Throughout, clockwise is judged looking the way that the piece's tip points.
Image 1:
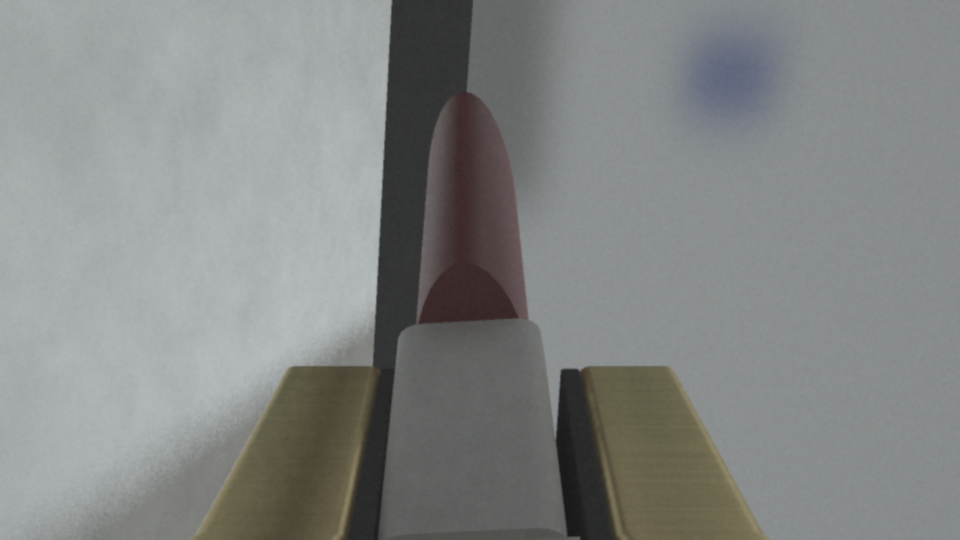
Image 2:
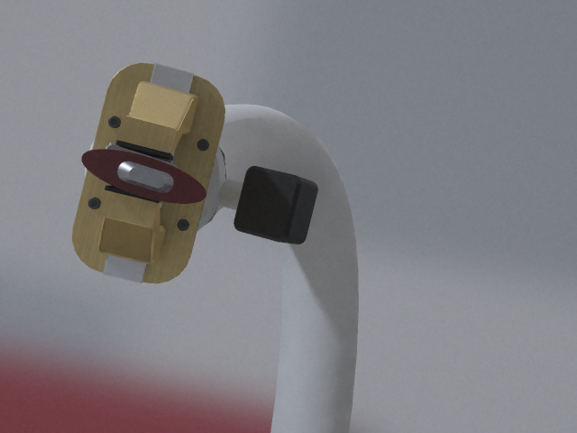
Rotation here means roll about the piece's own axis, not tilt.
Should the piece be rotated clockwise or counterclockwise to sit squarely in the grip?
Clockwise
